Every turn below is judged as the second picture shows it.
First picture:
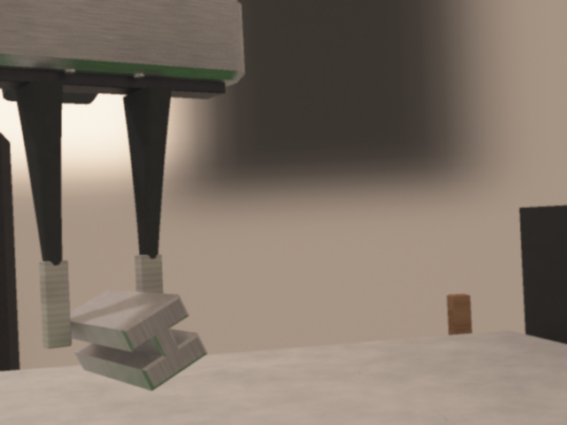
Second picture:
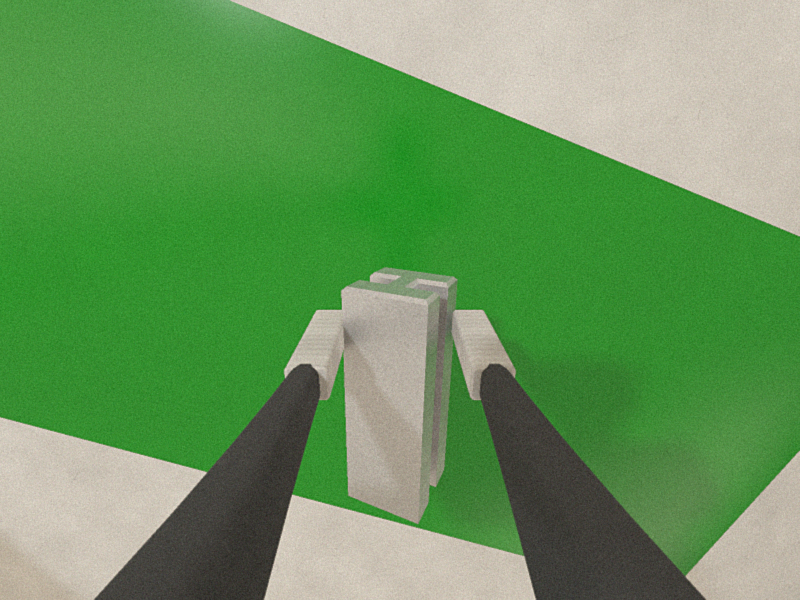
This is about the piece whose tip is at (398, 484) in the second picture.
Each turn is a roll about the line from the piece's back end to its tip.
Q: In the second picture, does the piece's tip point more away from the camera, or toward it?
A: away

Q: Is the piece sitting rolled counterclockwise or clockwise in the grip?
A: clockwise
